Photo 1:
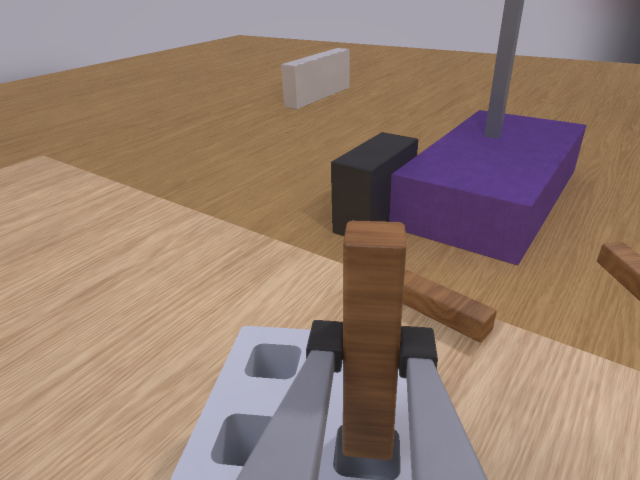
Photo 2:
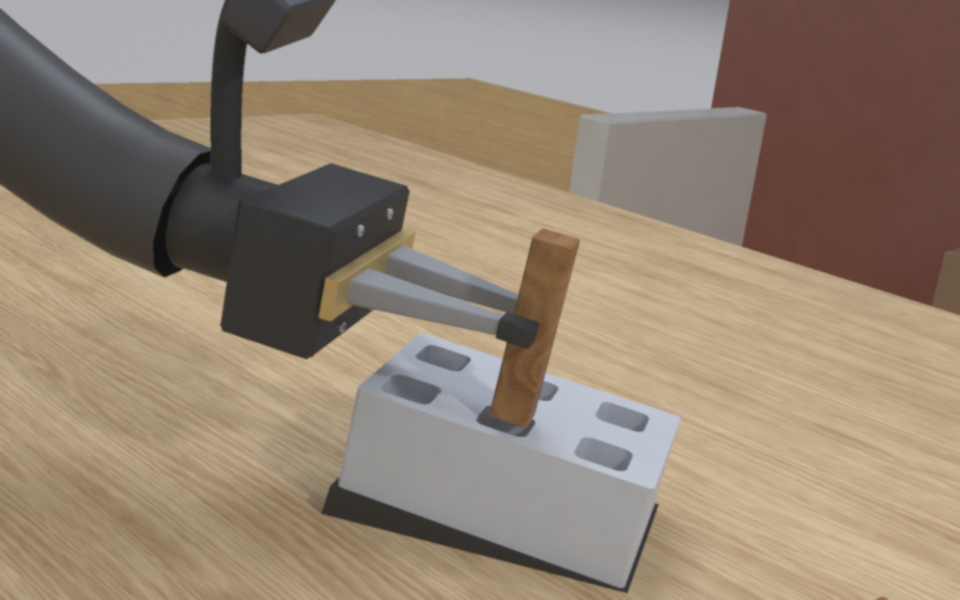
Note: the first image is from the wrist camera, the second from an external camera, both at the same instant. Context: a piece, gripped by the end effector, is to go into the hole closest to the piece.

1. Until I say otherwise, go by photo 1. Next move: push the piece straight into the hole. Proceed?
Yes. It's lined up and straight, so push it straight in.
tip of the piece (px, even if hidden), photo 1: [368, 438]
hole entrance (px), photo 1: [367, 450]
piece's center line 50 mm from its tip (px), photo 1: [371, 327]
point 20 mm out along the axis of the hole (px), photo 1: [368, 409]
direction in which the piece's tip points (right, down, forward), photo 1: [0.02, 0.90, 0.43]
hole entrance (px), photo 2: [505, 420]
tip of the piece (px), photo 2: [511, 415]
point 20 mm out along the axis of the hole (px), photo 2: [516, 380]
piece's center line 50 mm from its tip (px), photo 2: [538, 311]
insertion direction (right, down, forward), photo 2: [-0.21, 0.92, 0.33]
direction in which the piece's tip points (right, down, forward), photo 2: [-0.21, 0.92, 0.33]
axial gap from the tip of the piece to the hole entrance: 3 mm
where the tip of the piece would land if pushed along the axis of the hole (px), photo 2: [510, 422]
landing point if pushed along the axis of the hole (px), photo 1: [367, 445]
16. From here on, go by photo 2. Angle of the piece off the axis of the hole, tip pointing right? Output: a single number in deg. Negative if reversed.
0
